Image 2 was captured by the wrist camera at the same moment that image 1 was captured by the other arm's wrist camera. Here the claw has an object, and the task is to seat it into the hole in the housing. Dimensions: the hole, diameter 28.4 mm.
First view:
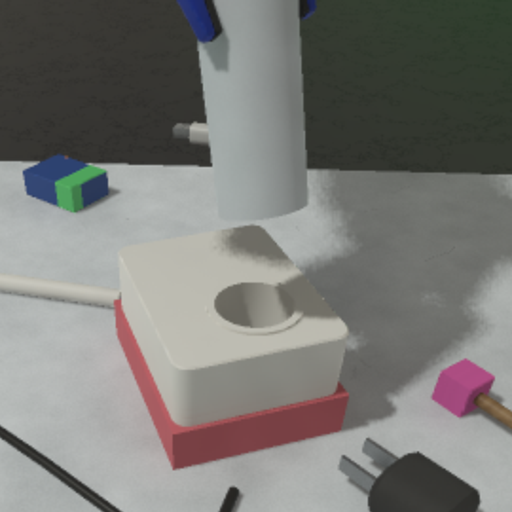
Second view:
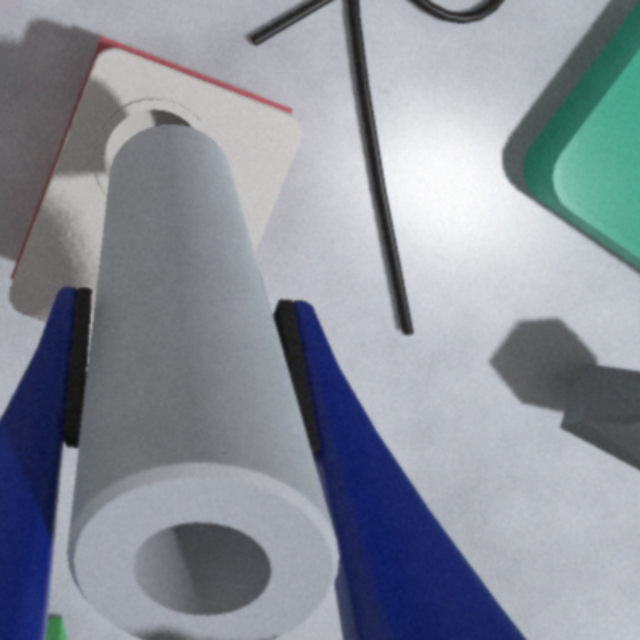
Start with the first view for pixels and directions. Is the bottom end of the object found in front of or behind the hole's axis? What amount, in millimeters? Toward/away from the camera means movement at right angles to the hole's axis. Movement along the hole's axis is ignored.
2 mm in front
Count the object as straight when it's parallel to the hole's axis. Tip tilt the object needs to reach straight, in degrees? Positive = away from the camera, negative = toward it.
+13°
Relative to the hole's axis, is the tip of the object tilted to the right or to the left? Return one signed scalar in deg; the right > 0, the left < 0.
10
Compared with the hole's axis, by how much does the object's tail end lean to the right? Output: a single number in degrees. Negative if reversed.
-10
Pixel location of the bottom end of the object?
(262, 208)
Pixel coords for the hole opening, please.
(254, 304)
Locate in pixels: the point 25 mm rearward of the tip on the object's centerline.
(255, 120)
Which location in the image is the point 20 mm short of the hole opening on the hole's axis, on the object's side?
(259, 252)
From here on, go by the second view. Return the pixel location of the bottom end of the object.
(170, 180)
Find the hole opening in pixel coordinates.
(154, 159)
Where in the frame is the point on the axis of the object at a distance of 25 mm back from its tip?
(175, 244)
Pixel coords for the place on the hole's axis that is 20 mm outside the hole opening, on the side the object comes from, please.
(158, 172)
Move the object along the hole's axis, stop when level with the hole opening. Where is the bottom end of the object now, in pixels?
(160, 154)
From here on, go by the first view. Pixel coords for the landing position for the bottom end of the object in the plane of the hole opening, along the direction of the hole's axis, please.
(253, 307)
